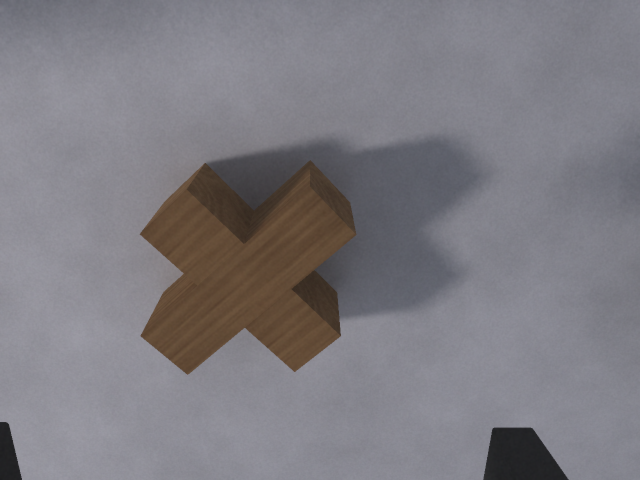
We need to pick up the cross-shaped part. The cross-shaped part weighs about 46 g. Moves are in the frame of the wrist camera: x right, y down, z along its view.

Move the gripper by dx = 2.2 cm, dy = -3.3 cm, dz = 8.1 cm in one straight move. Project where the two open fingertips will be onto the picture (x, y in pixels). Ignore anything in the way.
[212, 270] and [480, 274]

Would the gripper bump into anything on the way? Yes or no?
Yes

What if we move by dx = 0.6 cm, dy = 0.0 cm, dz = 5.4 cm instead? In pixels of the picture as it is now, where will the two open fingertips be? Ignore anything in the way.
[137, 389] and [451, 392]

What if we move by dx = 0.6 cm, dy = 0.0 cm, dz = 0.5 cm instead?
[58, 453] and [506, 457]
